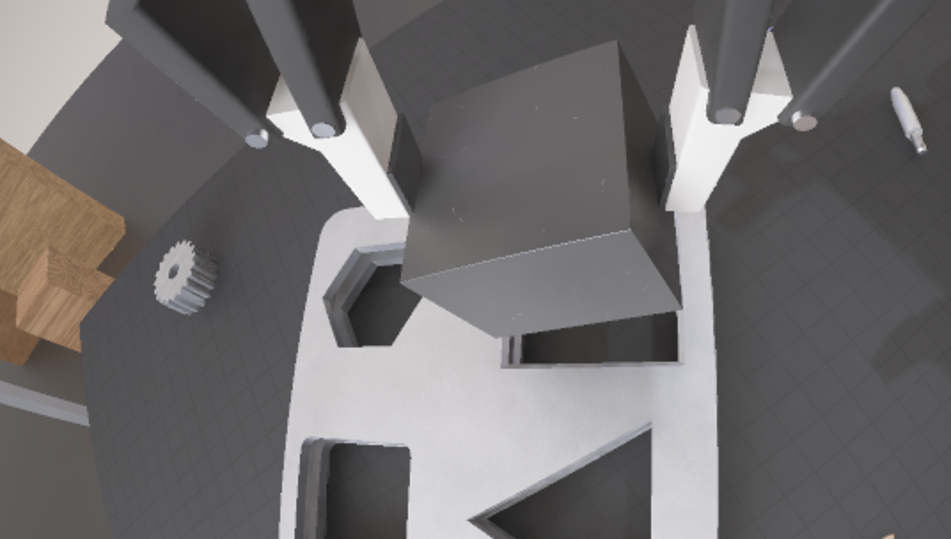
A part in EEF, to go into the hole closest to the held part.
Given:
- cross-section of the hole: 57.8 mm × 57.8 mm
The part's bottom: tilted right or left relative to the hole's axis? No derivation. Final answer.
right
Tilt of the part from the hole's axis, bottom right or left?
right
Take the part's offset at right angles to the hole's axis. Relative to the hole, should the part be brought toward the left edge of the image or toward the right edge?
It should be brought toward the left edge.
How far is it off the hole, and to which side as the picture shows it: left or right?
2.2 mm to the right
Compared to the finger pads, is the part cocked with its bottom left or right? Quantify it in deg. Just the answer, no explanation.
right, 24°
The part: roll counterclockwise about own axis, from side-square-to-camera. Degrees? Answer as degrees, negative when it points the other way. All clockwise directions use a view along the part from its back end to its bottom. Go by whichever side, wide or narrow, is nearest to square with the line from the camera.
-34
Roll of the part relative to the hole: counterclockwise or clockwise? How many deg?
counterclockwise, 2°
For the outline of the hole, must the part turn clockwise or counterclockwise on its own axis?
clockwise
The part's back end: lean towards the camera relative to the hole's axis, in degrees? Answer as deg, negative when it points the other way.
-6
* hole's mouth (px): (592, 280)
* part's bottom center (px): (582, 236)
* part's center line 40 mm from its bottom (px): (515, 159)
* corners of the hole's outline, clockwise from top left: (517, 214), (672, 204), (679, 359), (506, 363)
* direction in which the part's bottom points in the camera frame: [0.41, 0.30, 0.86]
